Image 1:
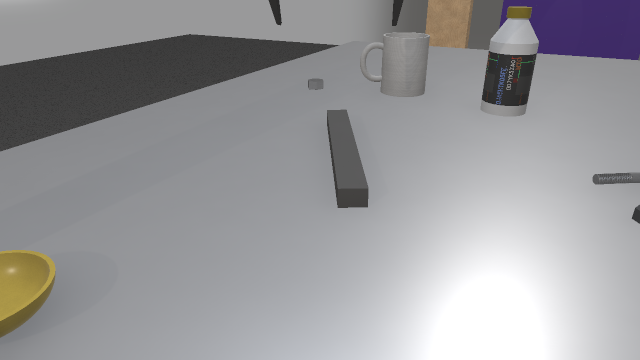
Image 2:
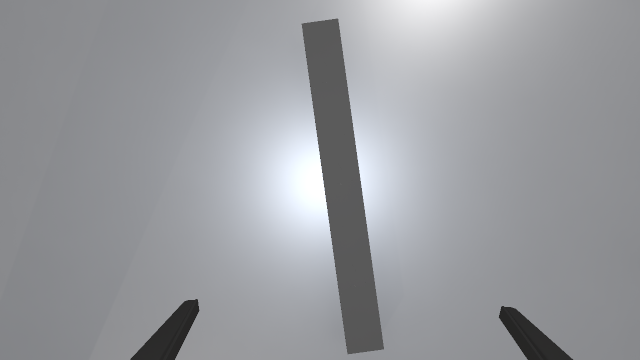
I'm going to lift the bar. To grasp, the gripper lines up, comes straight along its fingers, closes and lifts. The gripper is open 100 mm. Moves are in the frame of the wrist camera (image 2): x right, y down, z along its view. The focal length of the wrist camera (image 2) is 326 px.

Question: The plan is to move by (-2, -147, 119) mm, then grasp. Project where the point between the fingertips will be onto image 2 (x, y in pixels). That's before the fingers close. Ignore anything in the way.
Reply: (331, 30)

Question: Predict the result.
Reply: The fingers miss it, and close on air.
